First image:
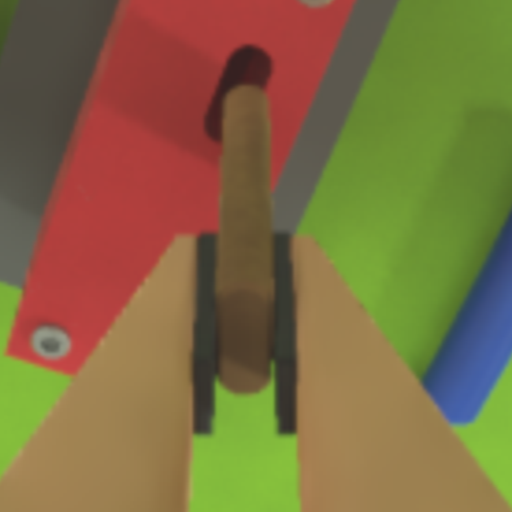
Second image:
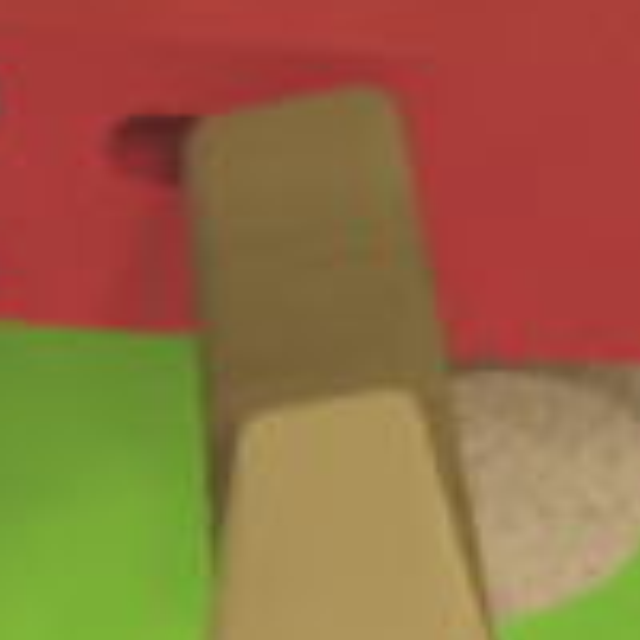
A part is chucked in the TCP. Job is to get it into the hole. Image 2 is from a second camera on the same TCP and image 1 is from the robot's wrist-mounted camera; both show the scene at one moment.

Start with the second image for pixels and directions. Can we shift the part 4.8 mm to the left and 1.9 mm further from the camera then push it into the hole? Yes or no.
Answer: No. Roll the part 20 deg clockwise, as seen from its back end. Then make that move, and slide it straight in.
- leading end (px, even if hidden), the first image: (246, 132)
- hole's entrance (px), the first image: (237, 95)
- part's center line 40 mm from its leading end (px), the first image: (244, 317)
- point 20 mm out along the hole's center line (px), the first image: (237, 169)
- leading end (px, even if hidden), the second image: (288, 128)
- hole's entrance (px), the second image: (215, 153)
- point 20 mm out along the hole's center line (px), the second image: (226, 380)
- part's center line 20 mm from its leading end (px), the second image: (318, 355)
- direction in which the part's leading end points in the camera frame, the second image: [-0.03, -0.62, 0.78]
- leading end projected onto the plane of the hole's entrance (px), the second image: (288, 125)
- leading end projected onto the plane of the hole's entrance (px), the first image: (246, 131)
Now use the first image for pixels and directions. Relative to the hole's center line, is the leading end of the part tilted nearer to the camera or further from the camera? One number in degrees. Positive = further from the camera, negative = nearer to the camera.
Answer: -1
